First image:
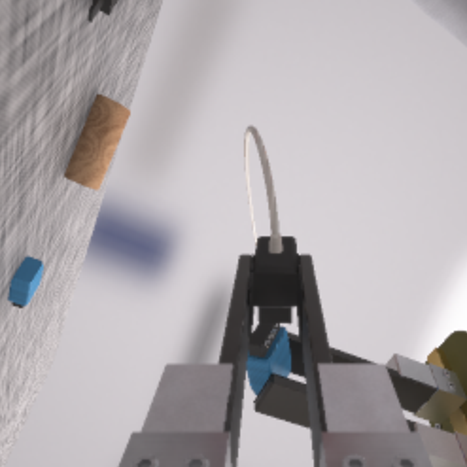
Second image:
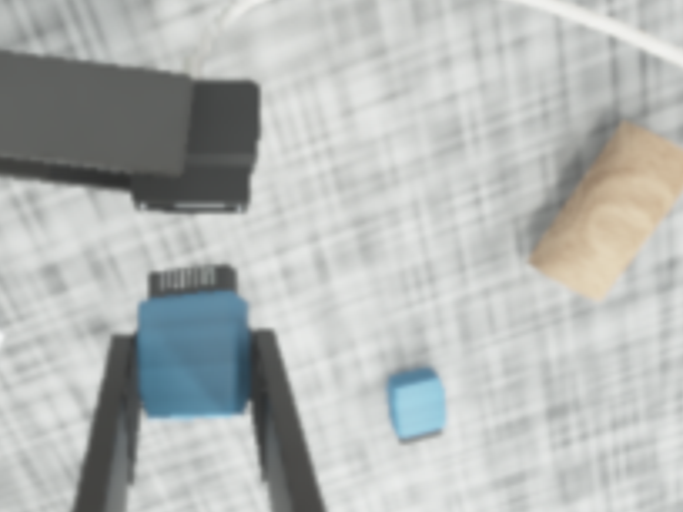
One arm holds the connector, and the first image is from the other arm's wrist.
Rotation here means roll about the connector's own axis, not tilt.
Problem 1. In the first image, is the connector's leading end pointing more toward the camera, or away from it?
toward

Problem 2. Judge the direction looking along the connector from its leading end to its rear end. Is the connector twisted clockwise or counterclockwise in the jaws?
clockwise
